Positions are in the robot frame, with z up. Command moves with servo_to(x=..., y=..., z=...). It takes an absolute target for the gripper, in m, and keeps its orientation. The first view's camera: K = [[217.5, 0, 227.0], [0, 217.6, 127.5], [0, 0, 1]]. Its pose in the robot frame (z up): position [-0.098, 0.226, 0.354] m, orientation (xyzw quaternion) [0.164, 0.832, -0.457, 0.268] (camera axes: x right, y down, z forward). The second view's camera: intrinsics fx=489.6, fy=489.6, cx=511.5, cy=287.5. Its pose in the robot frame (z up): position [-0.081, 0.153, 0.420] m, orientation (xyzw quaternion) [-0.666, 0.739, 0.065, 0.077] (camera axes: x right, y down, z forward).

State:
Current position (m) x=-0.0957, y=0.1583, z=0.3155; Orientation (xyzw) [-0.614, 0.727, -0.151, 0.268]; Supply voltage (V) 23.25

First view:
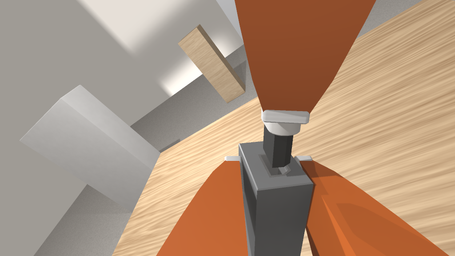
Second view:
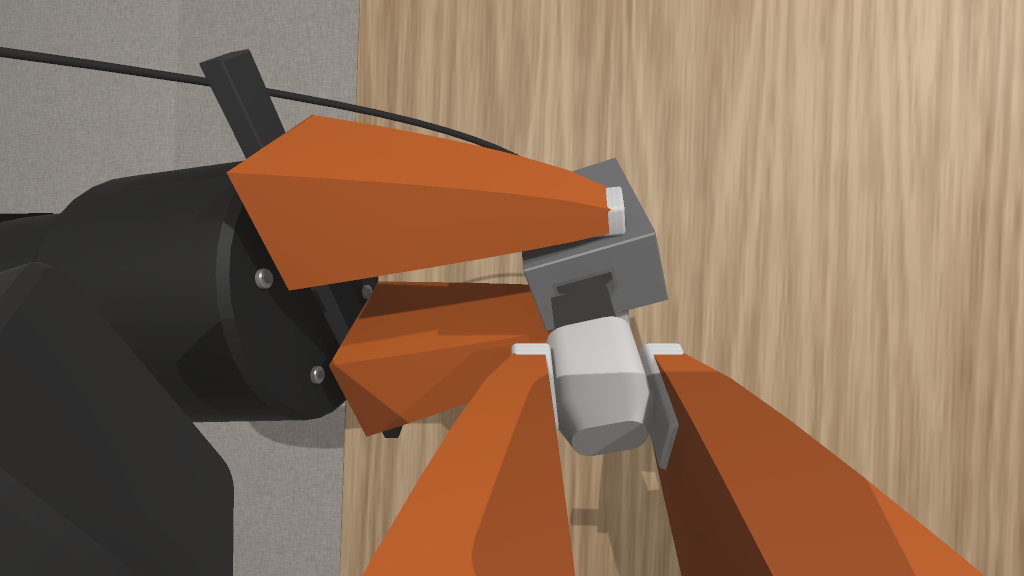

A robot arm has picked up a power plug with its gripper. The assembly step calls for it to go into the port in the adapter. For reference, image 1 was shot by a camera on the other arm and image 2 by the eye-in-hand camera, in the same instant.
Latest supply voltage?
23.25 V
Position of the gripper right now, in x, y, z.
x=-0.0957, y=0.1583, z=0.3155
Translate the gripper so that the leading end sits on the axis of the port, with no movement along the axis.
servo_to(x=-0.0956, y=0.1563, z=0.3153)
